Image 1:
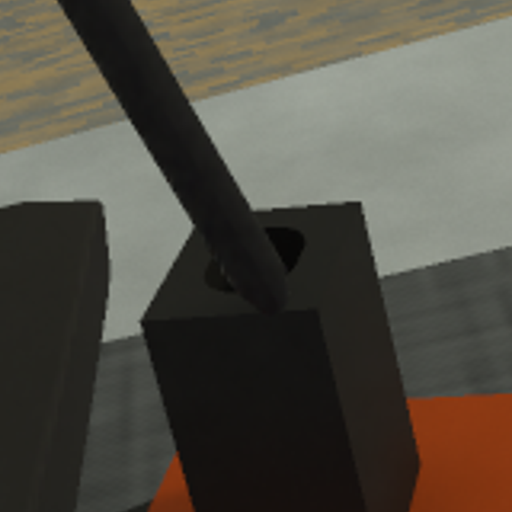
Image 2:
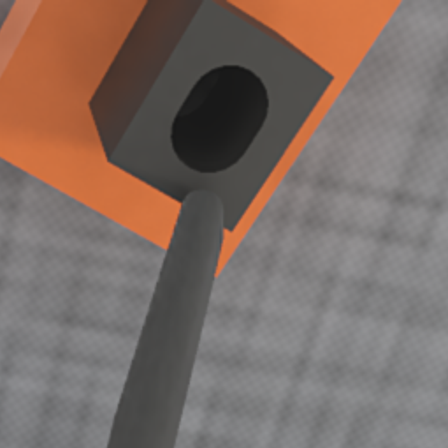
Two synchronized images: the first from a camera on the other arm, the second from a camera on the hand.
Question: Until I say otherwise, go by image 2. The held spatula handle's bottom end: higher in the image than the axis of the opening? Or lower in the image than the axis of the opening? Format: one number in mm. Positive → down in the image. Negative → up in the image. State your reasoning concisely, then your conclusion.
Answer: Leading end at [205, 210], opening at [219, 120]
Gap along the axis ≈ 1.1 mm
Pushed straight in, it lands at [204, 208]
Its miss has a component of 88.3 px down in the image
Scale that way ≈ 7.4 px/mm
Offset = 88.3 / 7.4 = 11.9 mm
Final answer: 11.9

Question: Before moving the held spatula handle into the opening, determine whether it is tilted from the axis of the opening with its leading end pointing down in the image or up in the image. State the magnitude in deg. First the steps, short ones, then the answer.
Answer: Leading end at [205, 210]
50 mm back along its center line: [153, 401]
If it were straight, that would be at [281, 351]
The difference has a component of 58.7 px down in the image
At about 8.91 px/mm, that's 58.7 / 8.91 = 6.6 mm
Its rear end leans asin(6.6 / 50) = 8° that way, so its leading end points up in the image
Final answer: up, 8 deg

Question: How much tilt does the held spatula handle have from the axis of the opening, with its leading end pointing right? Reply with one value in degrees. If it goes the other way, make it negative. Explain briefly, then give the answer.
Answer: Leading end at [205, 210]
50 mm back along its center line: [153, 401]
If it were straight, that would be at [281, 351]
The difference has a component of 119.6 px left
At about 9.62 px/mm, that's 119.6 / 9.62 = 12.4 mm
Its rear end leans asin(12.4 / 50) = 14° that way, so its leading end points right
Final answer: 14

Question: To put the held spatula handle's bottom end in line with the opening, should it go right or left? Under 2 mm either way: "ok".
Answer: ok

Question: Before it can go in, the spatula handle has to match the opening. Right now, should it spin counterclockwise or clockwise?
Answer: clockwise
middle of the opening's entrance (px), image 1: [255, 258]
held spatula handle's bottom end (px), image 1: [270, 298]
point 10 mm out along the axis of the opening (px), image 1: [235, 180]
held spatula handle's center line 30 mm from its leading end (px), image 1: [144, 86]
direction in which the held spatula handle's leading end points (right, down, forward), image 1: [0.40, 0.78, 0.48]
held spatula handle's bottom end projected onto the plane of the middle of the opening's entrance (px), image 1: [272, 306]
